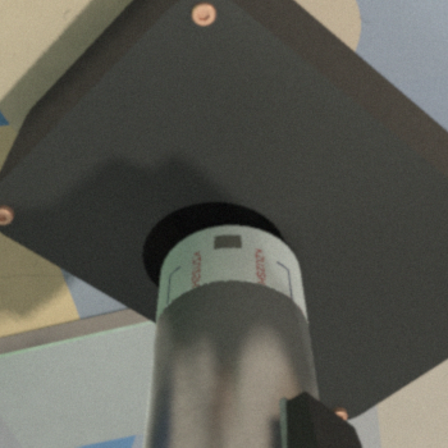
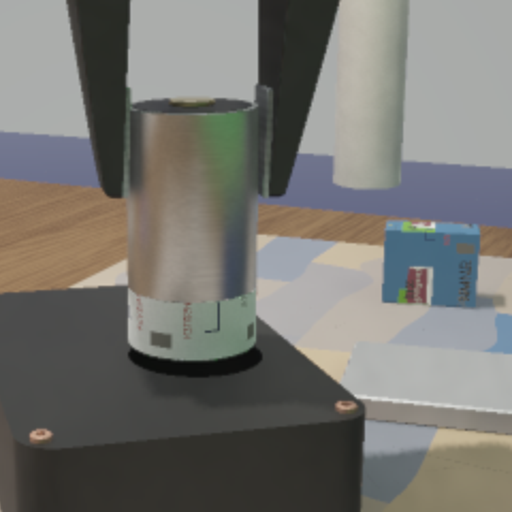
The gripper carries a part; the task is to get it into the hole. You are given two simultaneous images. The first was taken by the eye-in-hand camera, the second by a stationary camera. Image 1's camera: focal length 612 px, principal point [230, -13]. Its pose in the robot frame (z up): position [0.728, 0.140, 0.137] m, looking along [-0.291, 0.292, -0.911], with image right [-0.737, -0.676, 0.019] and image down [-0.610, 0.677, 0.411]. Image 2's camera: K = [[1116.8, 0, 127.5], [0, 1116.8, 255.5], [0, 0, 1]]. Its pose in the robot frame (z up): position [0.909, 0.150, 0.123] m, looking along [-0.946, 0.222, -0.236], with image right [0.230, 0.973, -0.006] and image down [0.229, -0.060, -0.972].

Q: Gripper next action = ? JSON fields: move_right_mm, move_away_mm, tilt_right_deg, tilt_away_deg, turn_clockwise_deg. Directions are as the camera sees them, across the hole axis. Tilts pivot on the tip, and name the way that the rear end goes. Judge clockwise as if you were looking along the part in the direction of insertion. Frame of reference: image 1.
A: {"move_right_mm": -3.7, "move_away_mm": -4.5, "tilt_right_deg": 0, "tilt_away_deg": 1, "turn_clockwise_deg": 0}
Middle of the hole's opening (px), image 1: [214, 257]
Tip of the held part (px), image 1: [230, 277]
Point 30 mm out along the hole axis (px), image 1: [214, 384]
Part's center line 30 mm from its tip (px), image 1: [233, 407]
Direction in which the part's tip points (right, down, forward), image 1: [-0.02, -0.39, 0.92]
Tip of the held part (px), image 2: [191, 339]
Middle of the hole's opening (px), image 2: [195, 354]
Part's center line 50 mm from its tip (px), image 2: [191, 148]
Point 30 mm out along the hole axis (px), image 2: [196, 239]
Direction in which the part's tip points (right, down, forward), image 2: [0.02, 0.97, 0.25]
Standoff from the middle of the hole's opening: 2.0 mm
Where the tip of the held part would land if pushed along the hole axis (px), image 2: [191, 347]
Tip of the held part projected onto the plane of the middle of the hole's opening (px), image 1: [230, 270]

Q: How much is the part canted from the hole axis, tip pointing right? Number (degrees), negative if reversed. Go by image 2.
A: +0.5
